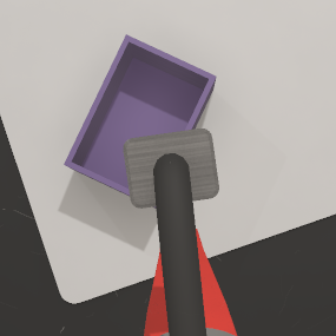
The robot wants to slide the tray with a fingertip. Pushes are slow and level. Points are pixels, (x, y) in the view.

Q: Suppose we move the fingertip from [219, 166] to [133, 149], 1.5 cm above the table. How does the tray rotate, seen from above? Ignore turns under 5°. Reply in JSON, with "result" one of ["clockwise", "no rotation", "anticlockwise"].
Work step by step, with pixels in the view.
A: In the view, it goes mostly left.
The center of mass is at [142, 126].
The push's line passes below the center of mass.
Pushing left, below the center of mass, turns it clockwise.
Answer: {"result": "clockwise"}
